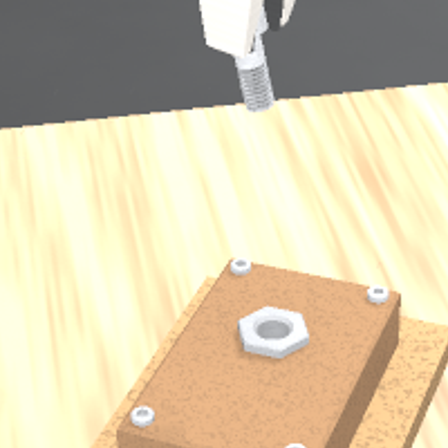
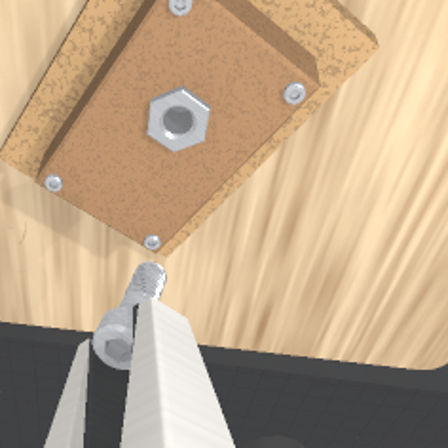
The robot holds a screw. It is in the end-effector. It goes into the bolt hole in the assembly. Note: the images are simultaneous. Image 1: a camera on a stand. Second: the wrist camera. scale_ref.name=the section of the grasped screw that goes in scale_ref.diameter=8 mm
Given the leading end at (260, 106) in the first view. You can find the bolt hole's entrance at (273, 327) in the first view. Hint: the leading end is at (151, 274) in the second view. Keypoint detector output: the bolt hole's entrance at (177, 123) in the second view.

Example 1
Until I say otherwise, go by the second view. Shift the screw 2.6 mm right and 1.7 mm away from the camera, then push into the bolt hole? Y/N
No. Swing the screw's back end 10 deg right and 8 deg away from the camera, pivoting on its leading end. Then make that move, and push it straight in.
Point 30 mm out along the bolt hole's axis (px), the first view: (272, 240)
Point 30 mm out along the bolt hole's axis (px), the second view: (172, 179)
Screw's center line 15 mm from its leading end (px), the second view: (135, 312)
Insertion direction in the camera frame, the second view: [0.10, -0.76, 0.64]
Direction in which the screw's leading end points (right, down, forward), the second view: [0.26, -0.64, 0.72]
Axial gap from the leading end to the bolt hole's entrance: 71.6 mm
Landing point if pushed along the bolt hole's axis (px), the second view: (170, 117)
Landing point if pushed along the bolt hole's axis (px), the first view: (263, 324)
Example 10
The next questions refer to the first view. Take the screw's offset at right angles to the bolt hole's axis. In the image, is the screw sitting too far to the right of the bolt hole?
No
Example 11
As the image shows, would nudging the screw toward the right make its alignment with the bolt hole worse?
No
